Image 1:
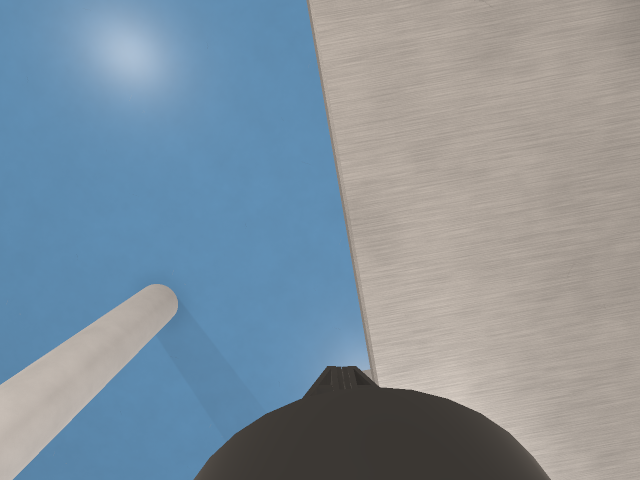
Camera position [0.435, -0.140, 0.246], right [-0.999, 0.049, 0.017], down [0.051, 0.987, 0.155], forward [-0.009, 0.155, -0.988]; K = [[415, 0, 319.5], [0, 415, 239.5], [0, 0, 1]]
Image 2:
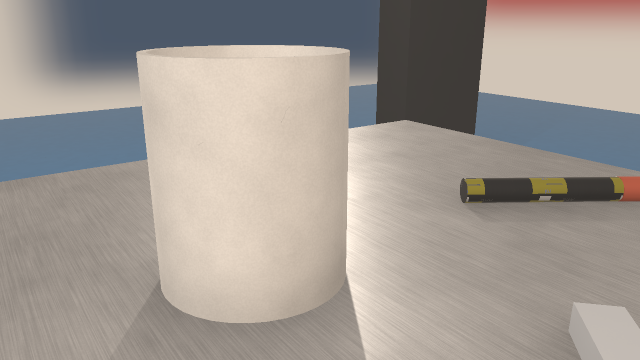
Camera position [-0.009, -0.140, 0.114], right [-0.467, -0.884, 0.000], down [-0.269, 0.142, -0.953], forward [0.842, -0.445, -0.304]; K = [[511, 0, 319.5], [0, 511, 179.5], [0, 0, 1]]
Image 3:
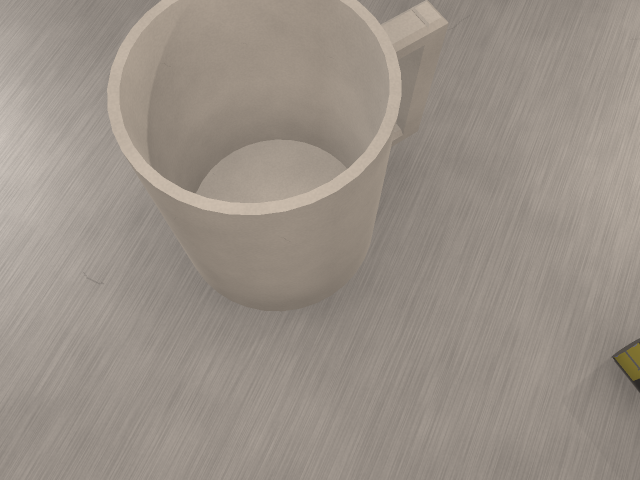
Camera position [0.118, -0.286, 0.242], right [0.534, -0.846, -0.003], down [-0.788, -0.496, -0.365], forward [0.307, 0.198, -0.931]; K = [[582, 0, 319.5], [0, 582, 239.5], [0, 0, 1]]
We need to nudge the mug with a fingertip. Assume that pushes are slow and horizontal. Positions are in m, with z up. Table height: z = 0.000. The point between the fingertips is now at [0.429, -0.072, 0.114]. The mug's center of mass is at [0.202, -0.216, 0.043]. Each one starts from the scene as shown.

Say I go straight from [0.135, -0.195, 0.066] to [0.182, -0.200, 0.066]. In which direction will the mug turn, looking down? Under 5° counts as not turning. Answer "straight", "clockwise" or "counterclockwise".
clockwise

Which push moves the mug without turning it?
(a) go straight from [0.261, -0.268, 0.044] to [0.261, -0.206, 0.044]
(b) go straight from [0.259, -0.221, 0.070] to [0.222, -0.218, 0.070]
(b)
